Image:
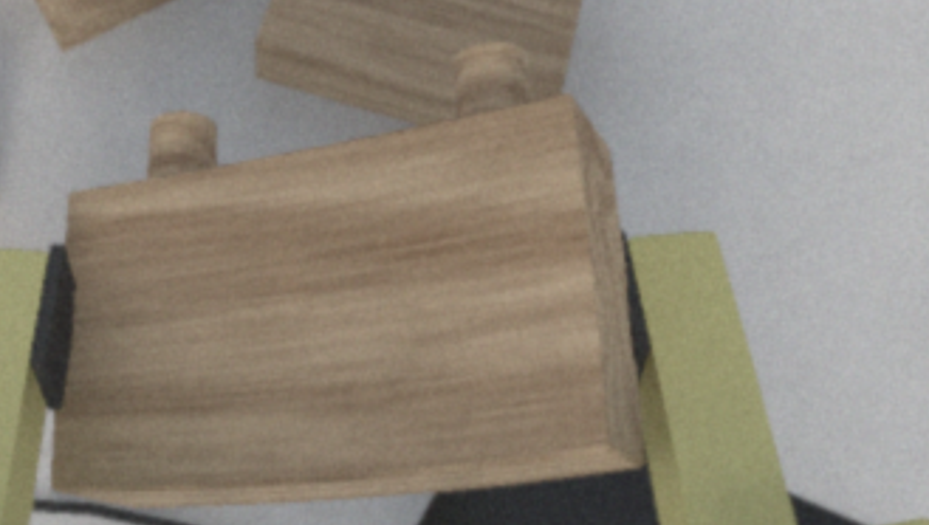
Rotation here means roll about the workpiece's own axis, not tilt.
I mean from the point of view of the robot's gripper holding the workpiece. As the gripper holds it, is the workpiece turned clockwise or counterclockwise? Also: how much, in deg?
counterclockwise, 25°

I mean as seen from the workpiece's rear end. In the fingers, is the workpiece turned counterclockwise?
yes

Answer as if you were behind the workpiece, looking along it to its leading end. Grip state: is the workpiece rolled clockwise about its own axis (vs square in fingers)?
no

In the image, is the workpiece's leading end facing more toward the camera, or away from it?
away
